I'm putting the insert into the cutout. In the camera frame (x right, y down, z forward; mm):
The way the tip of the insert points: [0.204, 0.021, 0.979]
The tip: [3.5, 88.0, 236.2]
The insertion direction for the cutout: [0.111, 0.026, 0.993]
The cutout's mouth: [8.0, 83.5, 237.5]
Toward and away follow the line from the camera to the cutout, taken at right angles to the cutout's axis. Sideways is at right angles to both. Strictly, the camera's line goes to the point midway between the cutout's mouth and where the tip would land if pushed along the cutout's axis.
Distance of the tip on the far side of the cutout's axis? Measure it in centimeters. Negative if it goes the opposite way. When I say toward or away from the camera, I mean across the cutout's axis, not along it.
0.55
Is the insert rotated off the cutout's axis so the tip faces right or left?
right
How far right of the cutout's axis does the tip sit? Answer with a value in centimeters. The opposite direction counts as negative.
-0.31
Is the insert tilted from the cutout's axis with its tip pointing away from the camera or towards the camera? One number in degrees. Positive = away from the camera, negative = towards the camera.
-2
